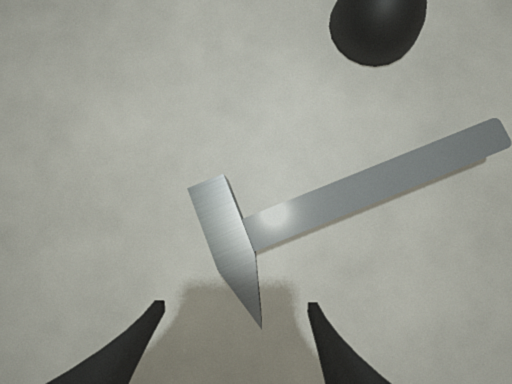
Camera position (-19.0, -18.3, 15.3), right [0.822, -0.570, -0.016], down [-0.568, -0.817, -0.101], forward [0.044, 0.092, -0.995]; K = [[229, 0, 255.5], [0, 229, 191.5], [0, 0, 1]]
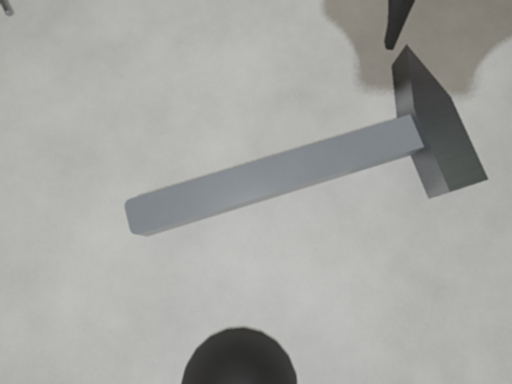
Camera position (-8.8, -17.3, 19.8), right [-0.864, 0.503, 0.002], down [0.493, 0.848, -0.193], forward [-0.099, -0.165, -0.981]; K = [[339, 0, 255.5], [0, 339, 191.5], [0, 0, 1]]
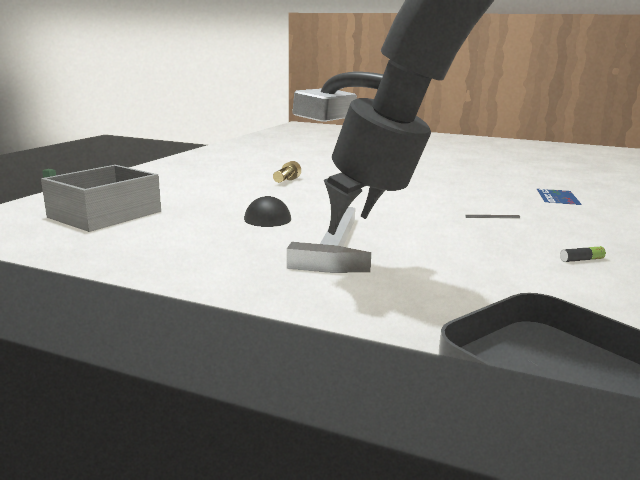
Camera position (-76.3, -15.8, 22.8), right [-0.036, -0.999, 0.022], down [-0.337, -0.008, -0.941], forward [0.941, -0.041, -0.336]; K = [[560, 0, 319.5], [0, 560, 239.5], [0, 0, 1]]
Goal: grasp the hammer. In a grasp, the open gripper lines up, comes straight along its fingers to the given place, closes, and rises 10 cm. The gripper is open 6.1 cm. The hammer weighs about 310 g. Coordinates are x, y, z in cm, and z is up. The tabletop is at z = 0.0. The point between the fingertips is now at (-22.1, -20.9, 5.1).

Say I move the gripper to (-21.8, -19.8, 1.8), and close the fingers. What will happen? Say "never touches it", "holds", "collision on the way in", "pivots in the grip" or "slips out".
holds

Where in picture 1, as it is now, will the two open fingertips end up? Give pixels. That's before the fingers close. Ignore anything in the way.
(182, 262) and (288, 263)

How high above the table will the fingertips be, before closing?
1.8 cm
